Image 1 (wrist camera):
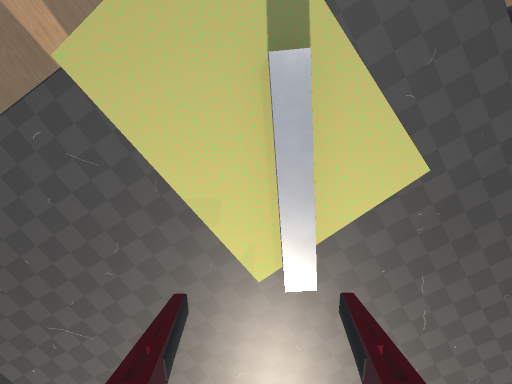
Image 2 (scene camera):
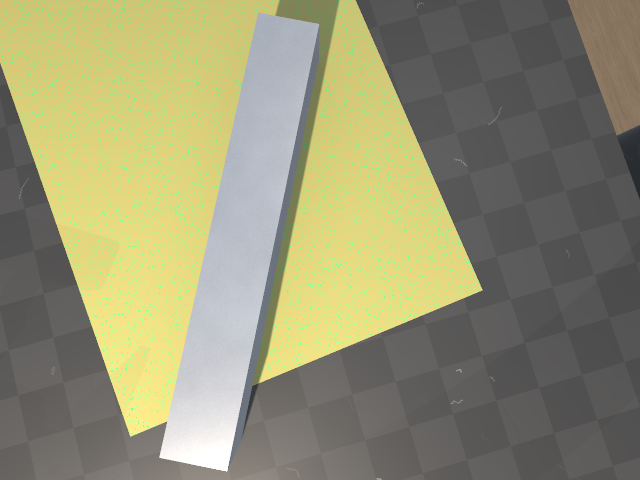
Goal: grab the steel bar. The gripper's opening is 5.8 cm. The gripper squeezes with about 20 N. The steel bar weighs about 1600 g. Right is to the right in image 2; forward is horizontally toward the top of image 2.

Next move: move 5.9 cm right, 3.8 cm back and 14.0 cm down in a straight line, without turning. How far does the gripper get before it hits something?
All the way
